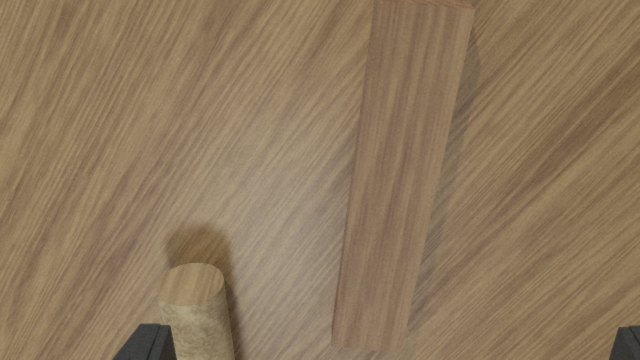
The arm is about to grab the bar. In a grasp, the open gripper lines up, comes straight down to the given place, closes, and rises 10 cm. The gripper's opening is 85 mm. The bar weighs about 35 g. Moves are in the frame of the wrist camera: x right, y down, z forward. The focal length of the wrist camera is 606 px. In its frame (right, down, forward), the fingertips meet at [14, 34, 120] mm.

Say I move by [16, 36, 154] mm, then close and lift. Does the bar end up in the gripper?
Yes.

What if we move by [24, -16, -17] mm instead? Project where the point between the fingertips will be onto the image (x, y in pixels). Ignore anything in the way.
[542, 288]

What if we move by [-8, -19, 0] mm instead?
[347, 258]
